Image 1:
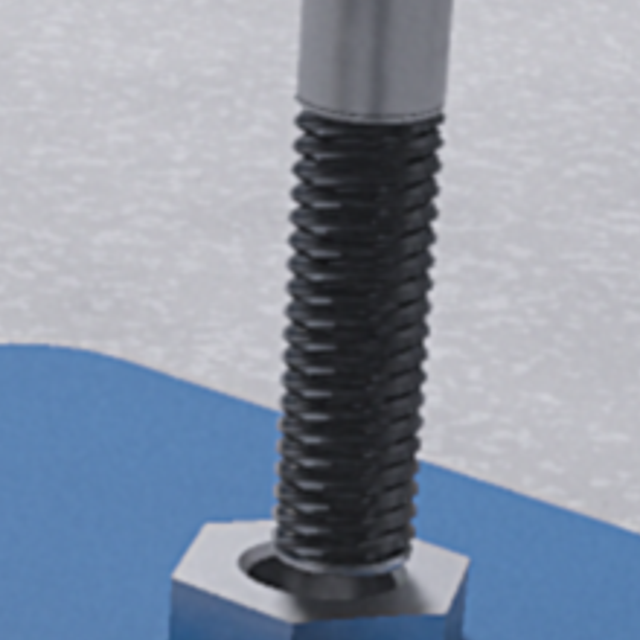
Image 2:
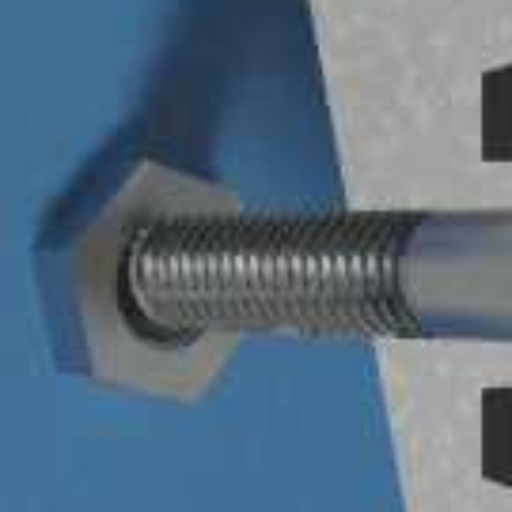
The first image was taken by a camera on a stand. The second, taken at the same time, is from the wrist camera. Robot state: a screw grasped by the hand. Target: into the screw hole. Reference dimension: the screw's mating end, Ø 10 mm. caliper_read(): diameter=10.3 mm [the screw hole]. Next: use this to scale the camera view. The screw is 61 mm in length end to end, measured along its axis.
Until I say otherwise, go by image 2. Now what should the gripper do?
Move the screw 0.1 cm down in the image and 0.1 cm away from the camera. Then push it straight in.
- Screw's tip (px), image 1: [342, 551]
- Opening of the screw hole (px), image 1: [322, 567]
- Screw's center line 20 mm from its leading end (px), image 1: [360, 269]
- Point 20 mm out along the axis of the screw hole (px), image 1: [344, 284]
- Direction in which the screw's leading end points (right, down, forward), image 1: [-0.03, 0.89, 0.45]
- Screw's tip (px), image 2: [172, 271]
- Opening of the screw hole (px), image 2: [169, 282]
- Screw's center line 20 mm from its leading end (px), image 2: [339, 273]
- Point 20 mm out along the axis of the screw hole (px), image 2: [328, 291]
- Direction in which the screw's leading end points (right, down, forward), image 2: [-0.69, 0.02, 0.72]
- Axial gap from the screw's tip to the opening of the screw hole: 0.1 cm
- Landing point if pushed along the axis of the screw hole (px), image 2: [162, 270]
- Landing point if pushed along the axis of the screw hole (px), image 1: [340, 570]
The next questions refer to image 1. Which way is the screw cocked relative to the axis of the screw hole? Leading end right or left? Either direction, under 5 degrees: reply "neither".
neither
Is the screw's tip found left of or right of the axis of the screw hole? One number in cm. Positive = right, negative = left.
0.1
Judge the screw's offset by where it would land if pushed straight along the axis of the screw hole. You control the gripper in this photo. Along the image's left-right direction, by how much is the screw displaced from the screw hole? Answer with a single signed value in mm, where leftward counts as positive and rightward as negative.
-1 mm
